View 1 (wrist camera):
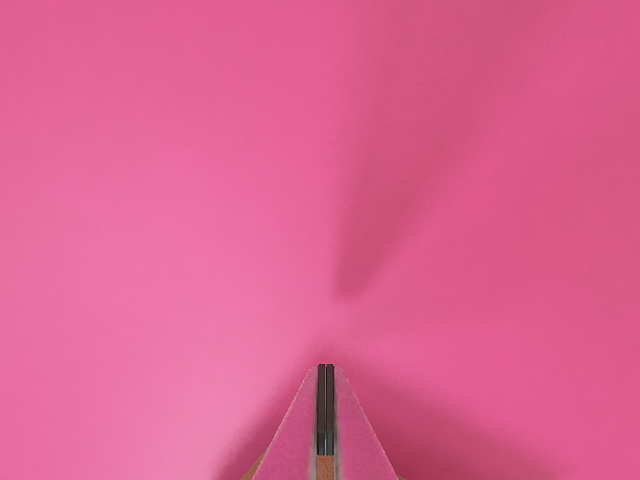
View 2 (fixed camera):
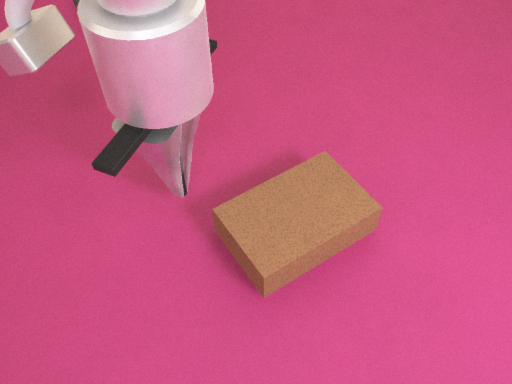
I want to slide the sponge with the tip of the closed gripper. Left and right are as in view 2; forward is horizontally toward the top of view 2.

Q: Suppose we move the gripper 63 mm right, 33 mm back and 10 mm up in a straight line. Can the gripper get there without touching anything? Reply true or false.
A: false
